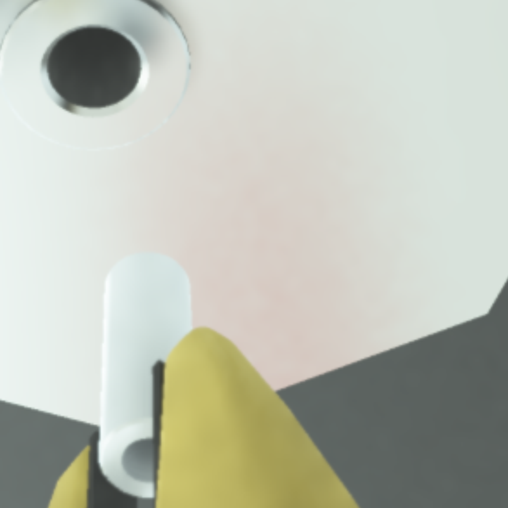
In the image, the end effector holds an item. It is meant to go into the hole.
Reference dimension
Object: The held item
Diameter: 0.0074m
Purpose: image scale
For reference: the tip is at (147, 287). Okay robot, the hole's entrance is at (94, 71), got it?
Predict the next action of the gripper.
Tilt the item's rear end 4° away from the camera, pivoting on its tip. Move the item 4.2 mm left and 9.1 mm towards the camera. Then slide it straight in.
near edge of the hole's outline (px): (92, 30)
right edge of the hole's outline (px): (141, 69)
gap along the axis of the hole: 21.4 mm
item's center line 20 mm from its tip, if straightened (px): (158, 465)
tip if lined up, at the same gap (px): (96, 204)
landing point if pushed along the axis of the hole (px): (139, 146)
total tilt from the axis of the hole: 4°
